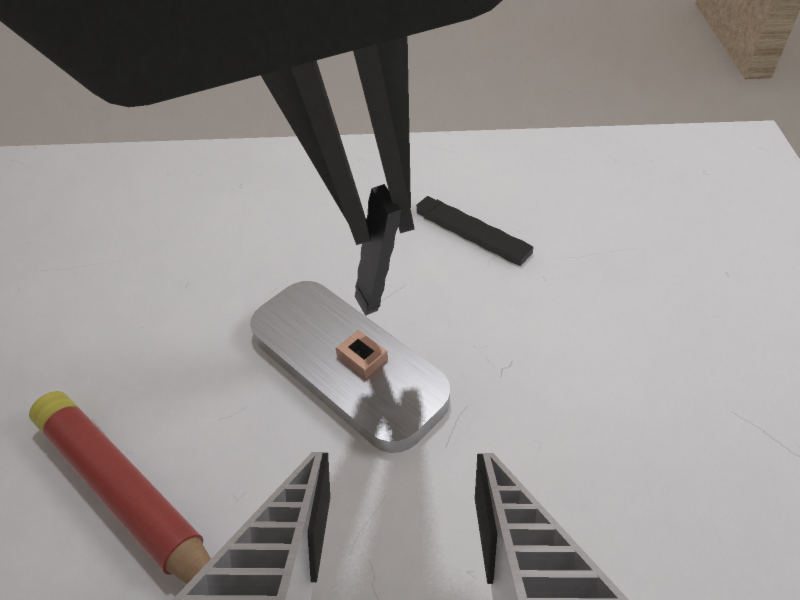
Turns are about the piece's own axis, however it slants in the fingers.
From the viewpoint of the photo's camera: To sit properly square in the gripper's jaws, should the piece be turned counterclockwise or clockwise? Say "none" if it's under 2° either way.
clockwise
